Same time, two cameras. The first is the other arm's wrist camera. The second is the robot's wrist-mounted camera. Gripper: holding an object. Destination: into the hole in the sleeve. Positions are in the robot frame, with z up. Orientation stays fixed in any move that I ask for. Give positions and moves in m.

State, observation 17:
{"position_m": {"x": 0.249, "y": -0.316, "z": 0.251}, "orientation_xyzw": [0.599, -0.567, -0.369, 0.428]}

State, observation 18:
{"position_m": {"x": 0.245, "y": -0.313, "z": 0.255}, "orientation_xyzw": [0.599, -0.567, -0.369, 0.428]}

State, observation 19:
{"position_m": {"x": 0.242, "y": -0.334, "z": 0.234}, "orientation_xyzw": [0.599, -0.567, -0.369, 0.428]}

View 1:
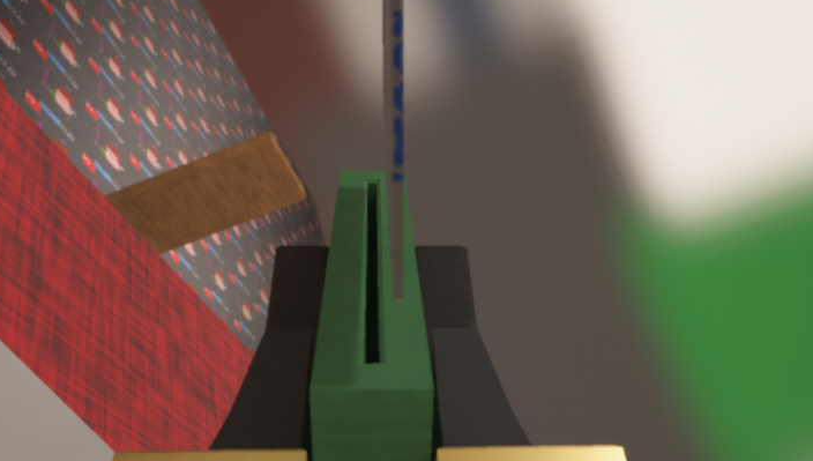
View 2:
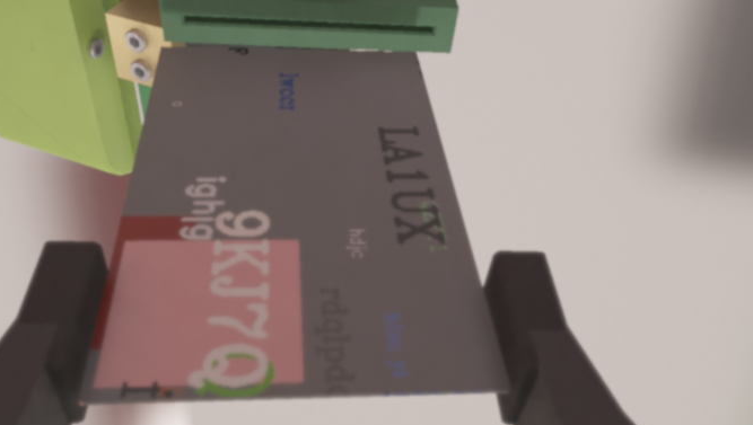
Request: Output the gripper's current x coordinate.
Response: 0.242 m
